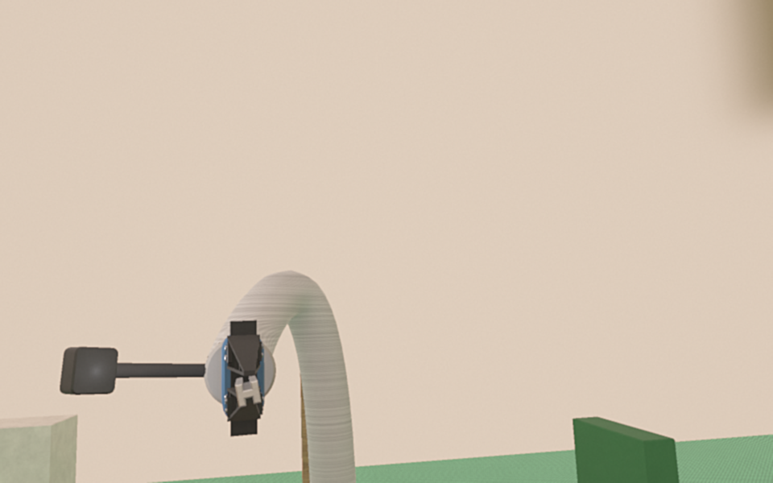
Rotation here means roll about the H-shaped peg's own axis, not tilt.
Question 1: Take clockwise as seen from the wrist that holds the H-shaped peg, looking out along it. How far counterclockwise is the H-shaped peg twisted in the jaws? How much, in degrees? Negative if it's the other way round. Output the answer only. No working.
-9.6
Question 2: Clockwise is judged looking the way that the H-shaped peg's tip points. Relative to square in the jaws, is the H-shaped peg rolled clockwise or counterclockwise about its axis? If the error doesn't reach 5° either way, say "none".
Clockwise
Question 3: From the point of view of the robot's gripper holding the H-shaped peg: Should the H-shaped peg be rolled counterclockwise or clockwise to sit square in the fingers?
Counterclockwise
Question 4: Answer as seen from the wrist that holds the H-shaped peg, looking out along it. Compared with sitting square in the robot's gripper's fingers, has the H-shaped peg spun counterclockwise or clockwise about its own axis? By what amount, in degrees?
Clockwise, 9.6°
